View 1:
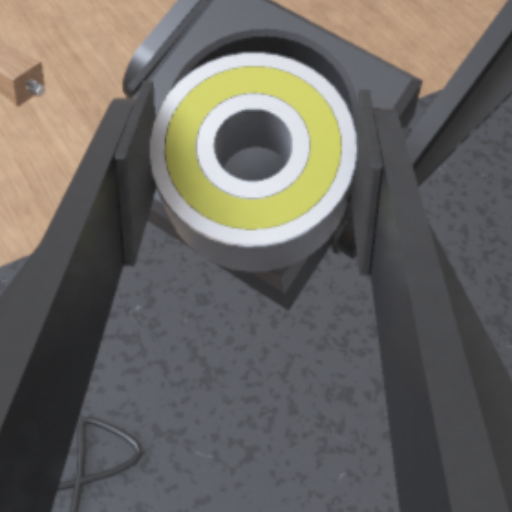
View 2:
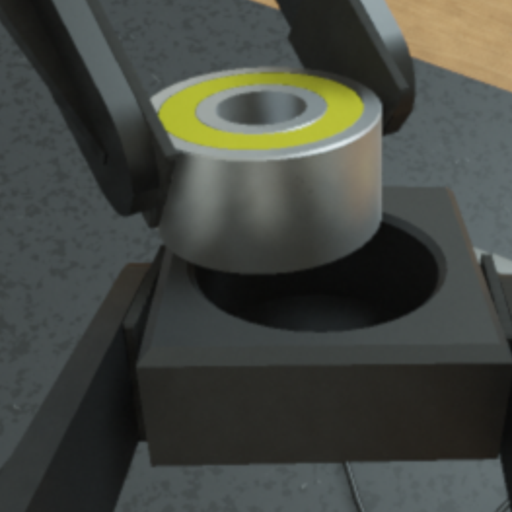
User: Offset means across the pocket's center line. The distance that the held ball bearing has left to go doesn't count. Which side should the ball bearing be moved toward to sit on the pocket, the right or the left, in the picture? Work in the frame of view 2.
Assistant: right
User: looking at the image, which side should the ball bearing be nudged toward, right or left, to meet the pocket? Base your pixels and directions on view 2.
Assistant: right
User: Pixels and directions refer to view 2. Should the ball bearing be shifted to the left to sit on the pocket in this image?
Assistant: No
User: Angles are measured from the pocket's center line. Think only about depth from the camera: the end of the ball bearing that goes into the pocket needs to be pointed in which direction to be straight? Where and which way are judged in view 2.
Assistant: Toward the camera
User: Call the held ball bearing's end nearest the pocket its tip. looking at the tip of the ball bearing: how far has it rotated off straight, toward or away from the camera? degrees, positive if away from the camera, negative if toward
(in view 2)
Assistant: +1.5°
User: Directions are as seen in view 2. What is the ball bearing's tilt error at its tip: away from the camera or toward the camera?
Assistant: The tip is off by 1.5° away from the camera.
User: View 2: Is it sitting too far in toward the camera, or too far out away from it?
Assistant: Too far out away from it
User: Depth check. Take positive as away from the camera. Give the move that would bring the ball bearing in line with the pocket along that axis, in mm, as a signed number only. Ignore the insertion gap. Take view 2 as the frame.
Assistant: -13
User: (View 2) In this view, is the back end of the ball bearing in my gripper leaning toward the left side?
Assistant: Yes
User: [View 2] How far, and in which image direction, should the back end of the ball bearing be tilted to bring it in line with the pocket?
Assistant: 2.6° to the right
